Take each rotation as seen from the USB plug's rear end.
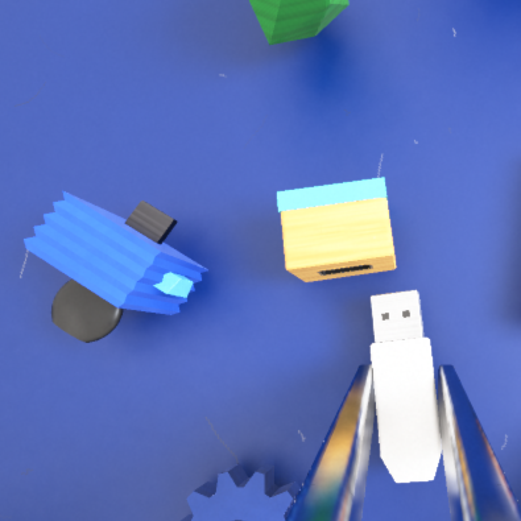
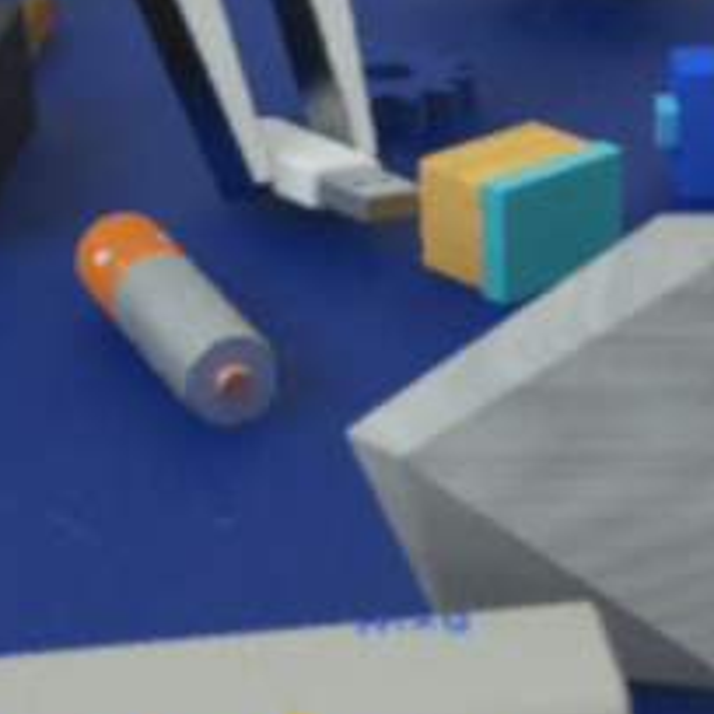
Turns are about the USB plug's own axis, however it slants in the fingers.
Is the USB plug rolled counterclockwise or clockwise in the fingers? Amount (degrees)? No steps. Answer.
counterclockwise, 8.6°
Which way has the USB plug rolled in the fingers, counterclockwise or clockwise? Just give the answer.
counterclockwise
